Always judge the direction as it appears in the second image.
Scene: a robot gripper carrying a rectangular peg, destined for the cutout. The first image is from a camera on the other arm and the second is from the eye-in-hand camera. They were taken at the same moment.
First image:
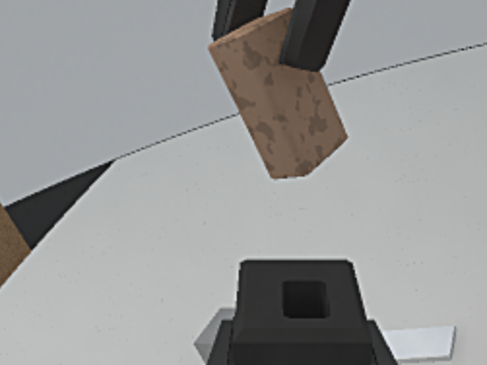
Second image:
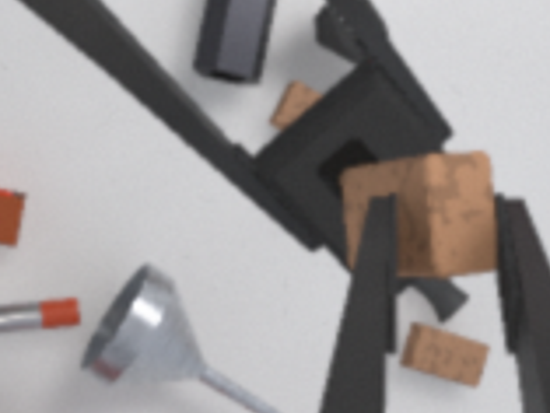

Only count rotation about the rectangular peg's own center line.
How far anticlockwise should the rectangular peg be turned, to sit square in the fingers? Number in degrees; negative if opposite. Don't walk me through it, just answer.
-6
